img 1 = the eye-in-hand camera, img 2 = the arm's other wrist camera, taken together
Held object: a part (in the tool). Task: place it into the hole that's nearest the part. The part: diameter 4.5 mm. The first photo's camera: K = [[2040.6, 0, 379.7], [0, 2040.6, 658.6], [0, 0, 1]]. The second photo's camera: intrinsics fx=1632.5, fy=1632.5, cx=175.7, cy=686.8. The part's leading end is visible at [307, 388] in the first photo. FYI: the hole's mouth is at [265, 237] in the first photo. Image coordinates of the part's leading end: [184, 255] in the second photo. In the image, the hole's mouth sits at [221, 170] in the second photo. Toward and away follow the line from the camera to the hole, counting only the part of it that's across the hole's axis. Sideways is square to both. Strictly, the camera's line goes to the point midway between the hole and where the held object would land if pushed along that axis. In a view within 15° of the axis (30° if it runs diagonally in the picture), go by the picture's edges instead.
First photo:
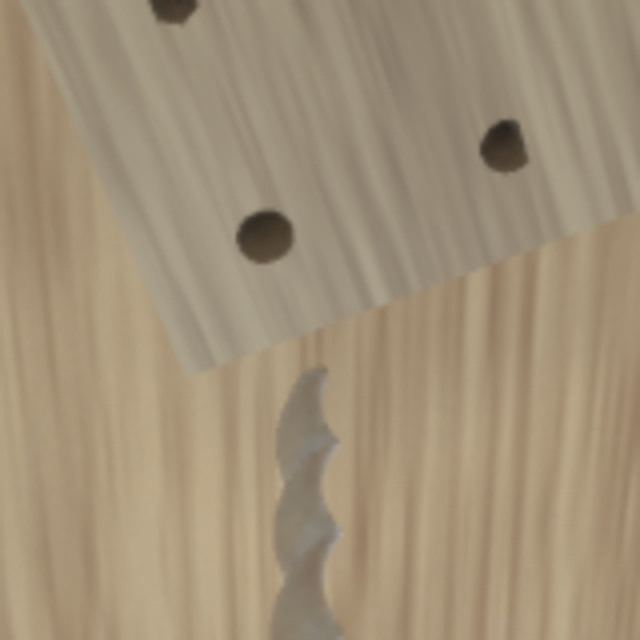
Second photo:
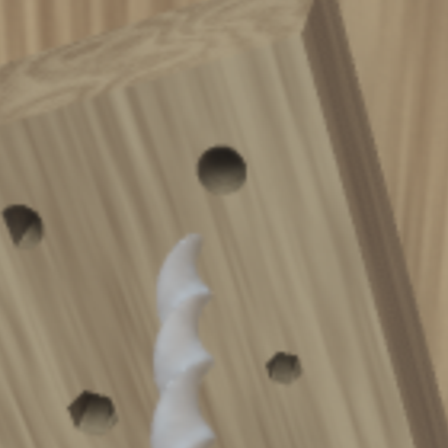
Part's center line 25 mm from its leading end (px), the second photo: [184, 400]

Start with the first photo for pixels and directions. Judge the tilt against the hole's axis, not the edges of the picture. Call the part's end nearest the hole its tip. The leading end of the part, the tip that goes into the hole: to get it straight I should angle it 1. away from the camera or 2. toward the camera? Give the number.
2
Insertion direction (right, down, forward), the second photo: [0.16, -0.59, 0.79]

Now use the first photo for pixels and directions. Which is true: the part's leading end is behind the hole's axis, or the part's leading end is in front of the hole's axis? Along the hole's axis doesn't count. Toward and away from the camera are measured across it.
Behind

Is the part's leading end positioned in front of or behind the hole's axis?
Behind
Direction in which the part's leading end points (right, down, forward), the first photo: [-0.03, -0.60, 0.80]
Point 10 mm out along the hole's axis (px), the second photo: [206, 208]
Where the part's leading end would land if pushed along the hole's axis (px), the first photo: [265, 244]

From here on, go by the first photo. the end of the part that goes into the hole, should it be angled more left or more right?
left
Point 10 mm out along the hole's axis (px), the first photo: [282, 296]
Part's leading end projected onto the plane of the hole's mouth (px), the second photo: [222, 163]
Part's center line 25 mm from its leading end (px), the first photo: [307, 583]

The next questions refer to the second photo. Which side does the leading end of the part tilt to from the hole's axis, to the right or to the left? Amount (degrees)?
Left, 9 deg
